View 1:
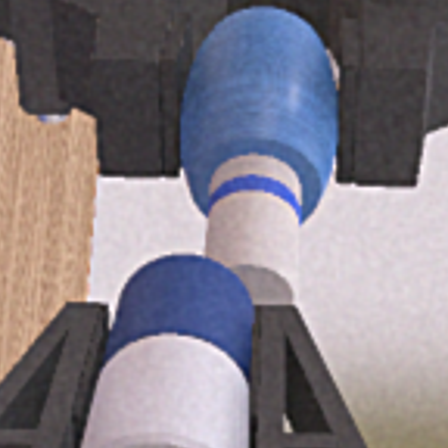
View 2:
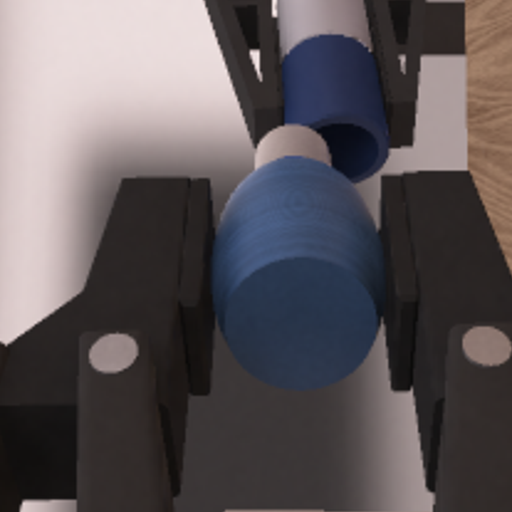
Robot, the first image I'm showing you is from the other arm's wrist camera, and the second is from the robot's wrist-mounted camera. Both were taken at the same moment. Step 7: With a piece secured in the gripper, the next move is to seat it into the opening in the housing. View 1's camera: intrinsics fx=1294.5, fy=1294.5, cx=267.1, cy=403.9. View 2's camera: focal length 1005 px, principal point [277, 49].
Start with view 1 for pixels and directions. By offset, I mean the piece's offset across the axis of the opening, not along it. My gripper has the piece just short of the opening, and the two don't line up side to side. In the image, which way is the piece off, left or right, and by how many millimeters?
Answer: Right, 7.0 mm
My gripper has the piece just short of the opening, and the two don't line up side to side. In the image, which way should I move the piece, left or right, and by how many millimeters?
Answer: Left, 7.0 mm
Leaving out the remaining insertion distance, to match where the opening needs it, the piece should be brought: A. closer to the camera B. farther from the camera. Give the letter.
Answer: B
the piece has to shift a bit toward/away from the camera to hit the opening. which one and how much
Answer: away, 2.1 mm
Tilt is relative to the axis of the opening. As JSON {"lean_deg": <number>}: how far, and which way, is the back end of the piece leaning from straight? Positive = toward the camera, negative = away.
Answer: {"lean_deg": 21}
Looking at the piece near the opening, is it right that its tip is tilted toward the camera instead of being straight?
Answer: No
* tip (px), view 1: [248, 296]
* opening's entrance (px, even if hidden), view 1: [185, 315]
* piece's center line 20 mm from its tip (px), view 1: [256, 179]
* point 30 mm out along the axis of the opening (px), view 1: [200, 214]
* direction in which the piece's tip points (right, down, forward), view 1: [-0.04, 0.79, -0.62]
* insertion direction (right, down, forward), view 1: [-0.01, 0.51, -0.86]
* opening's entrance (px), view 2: [338, 152]
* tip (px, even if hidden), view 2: [292, 158]
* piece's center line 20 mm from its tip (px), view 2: [295, 220]
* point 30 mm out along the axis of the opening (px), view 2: [359, 317]
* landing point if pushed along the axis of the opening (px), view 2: [291, 148]
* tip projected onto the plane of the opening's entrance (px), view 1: [247, 304]
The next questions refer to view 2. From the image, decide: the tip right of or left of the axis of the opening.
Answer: left
